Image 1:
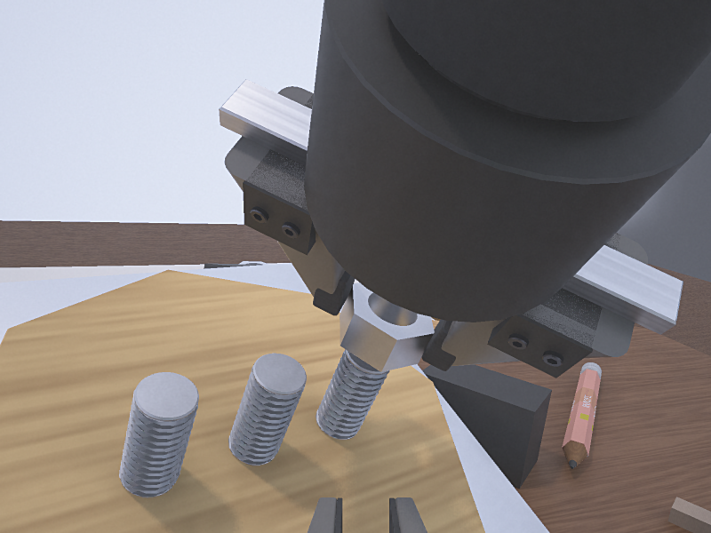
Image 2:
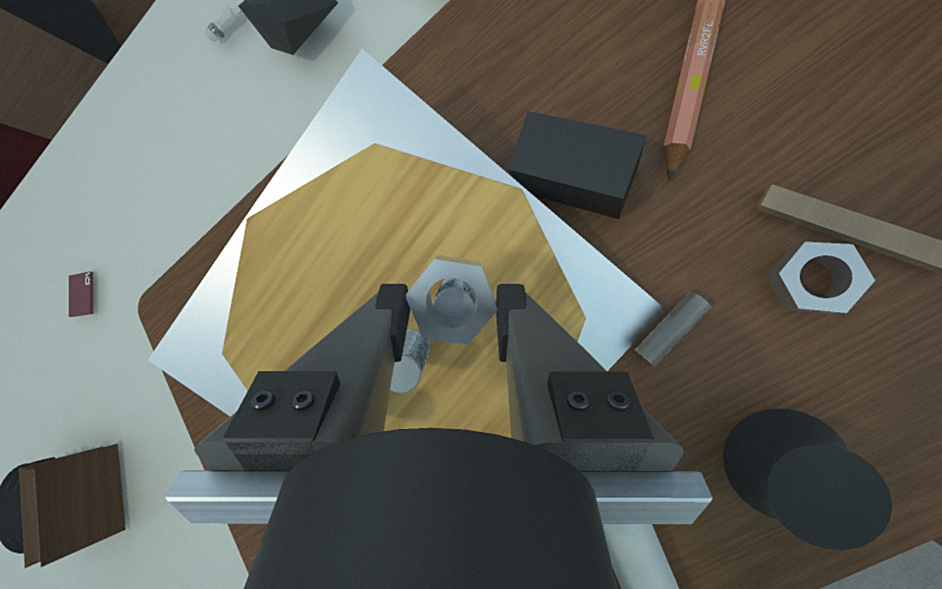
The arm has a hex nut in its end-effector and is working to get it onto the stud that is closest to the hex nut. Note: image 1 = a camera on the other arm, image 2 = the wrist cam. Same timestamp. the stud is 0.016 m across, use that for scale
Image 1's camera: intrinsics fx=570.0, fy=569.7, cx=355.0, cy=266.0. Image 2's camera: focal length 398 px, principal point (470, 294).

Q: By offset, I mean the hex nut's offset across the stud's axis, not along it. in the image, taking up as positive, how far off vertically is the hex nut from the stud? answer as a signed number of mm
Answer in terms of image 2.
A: +6 mm
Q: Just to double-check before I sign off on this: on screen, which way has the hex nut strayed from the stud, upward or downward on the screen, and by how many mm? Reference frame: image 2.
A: Upward, 6 mm
